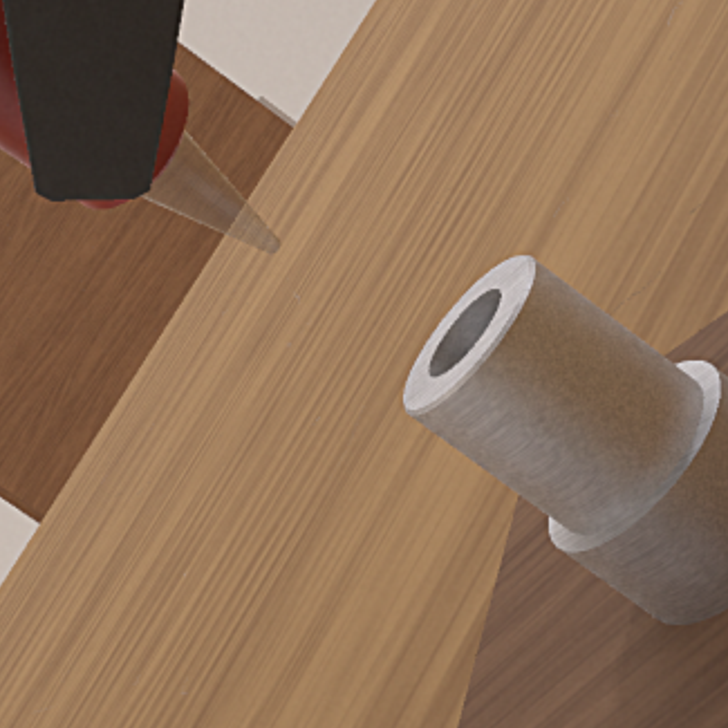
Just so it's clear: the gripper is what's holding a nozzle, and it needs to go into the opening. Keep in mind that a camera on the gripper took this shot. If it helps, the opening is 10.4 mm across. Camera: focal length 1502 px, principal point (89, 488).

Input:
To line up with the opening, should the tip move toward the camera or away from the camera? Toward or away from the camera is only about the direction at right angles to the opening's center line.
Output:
Toward
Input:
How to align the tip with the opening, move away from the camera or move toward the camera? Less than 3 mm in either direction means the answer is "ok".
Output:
ok
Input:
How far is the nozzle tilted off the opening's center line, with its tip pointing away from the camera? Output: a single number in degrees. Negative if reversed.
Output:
32
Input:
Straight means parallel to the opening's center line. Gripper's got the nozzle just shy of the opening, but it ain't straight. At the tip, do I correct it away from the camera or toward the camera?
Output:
Toward
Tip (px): (274, 246)
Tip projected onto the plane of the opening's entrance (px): (432, 362)
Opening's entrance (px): (464, 333)
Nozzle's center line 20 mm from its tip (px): (134, 143)
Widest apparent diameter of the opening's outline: 111 px
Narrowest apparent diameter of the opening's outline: 31 px
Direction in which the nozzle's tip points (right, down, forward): [0.69, 0.35, 0.63]
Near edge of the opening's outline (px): (477, 341)
